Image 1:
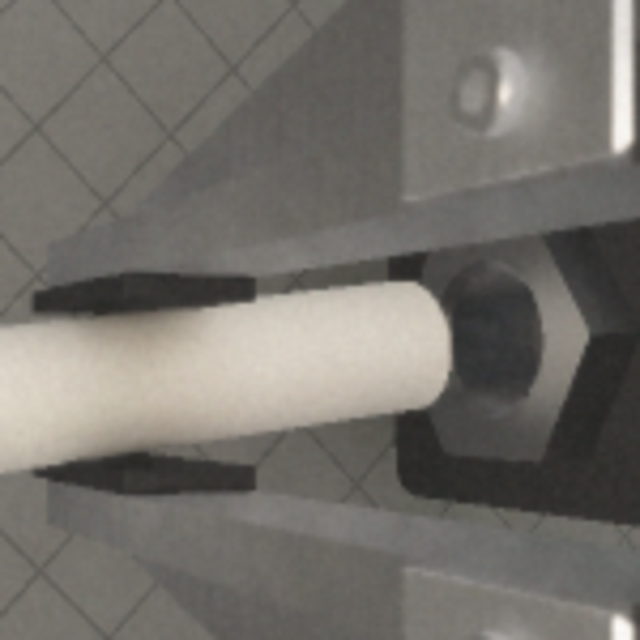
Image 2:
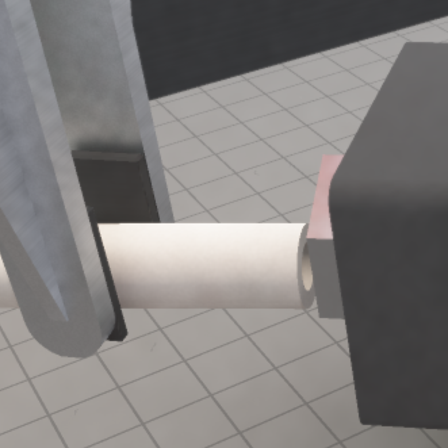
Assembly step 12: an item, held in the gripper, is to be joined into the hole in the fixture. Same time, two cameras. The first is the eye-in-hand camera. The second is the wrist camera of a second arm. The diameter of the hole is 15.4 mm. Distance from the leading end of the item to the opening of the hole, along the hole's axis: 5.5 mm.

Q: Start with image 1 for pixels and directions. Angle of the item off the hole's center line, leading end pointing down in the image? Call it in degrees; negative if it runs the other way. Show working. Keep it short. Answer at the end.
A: Leading end at (408, 344)
30 mm back along its center line: (174, 376)
If it were straight, that would be at (173, 355)
The difference has a component of 20.7 px down in the image
At about 9.26 px/mm, that's 20.7 / 9.26 = 2.2 mm
Its back end leans asin(2.2 / 30) = 4° that way, so its leading end points up in the image
Answer: -4
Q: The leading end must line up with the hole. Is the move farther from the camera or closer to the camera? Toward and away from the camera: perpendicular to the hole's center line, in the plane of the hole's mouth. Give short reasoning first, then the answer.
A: Image 1: leading end at (408, 344), hole at (485, 339)
Image 2: leading end at (307, 266), hole at (334, 235)
Let g be the gap along the axis, d the offset away from image 1's camera, and s the offset downward in image 1
s ≈ 0.2 mm
In image 1 it looks 8.4 mm out along the axis: 0.77 g + 0.64 d = 8.4
In image 2 it looks 4.4 mm out along the axis: 0.96 g - 0.15 d + 0.24 s = 4.4
Solving: g = 5.5 mm, d = 6.5 mm
Answer: closer
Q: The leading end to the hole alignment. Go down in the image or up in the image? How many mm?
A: 0.2 mm up
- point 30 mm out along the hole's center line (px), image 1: (248, 350)
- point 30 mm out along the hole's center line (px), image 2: (166, 228)
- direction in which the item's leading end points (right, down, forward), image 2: [1.00, 0.00, -0.07]
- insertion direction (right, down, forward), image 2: [0.99, 0.04, -0.13]
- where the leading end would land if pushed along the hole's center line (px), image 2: (338, 267)
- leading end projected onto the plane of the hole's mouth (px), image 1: (448, 343)
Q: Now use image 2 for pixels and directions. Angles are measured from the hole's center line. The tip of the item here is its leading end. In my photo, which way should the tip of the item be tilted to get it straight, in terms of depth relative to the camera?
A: Toward the camera
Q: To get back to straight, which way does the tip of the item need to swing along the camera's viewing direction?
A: Toward the camera
